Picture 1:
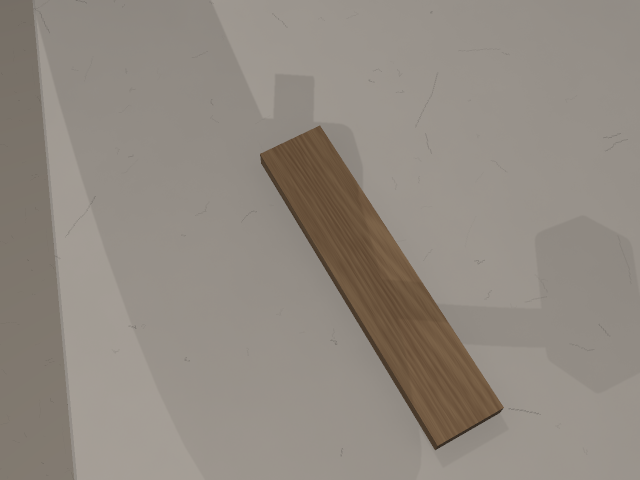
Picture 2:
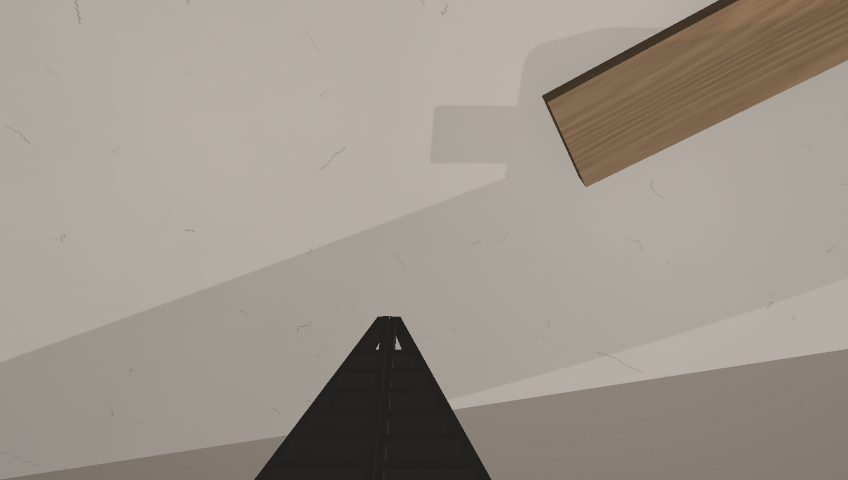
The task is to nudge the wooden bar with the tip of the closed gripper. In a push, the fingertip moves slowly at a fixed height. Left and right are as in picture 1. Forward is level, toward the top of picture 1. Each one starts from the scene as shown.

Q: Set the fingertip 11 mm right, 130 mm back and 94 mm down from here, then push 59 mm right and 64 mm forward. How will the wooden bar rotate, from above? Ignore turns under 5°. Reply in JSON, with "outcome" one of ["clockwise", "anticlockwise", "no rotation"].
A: {"outcome": "clockwise"}

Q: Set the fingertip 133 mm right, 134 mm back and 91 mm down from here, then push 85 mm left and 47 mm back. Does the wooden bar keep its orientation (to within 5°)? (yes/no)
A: no

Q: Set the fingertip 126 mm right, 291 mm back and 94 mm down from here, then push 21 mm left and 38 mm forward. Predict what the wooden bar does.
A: It slides along with almost no turn.

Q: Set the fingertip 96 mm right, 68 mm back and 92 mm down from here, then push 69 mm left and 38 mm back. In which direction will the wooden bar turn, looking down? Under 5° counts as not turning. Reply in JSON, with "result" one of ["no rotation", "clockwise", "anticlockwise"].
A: {"result": "anticlockwise"}

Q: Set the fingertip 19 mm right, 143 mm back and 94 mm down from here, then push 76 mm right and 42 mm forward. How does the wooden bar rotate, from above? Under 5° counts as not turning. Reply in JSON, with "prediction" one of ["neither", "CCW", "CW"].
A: {"prediction": "CW"}

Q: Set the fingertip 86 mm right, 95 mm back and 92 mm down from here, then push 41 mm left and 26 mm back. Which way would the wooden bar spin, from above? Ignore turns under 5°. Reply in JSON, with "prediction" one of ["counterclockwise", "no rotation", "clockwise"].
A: {"prediction": "counterclockwise"}
